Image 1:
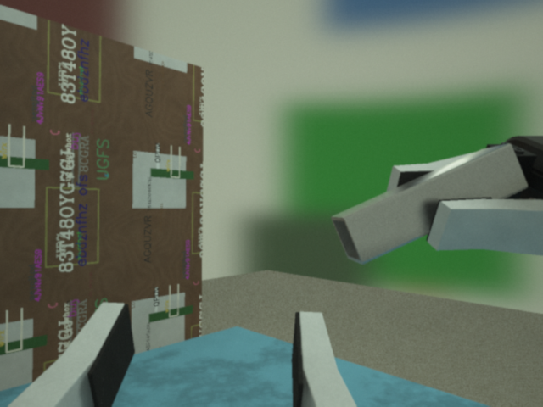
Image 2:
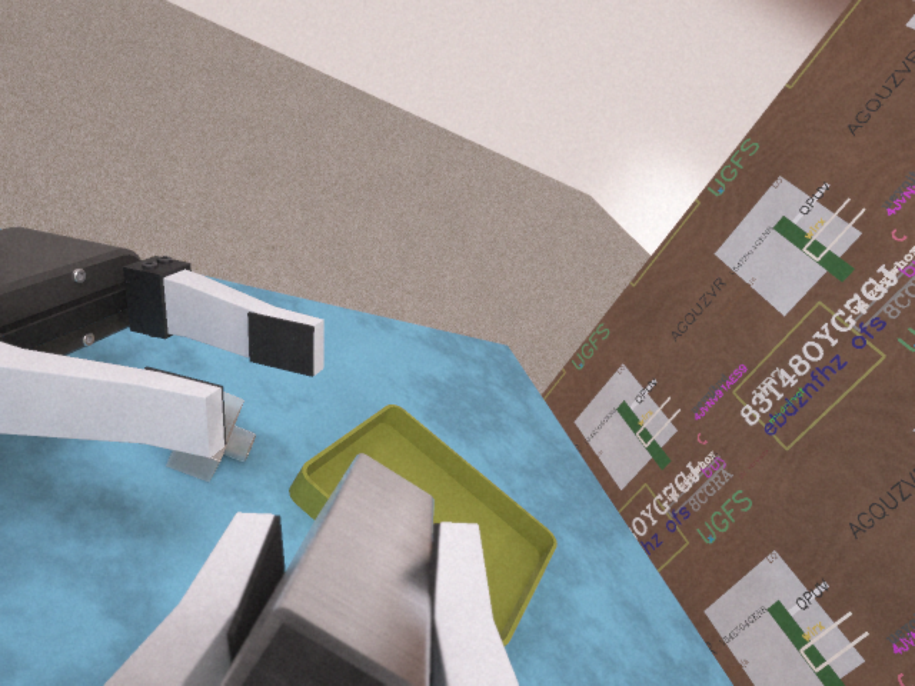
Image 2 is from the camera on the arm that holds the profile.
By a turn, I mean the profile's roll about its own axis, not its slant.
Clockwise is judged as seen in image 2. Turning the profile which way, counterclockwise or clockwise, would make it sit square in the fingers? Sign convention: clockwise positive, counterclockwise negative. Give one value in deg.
-30
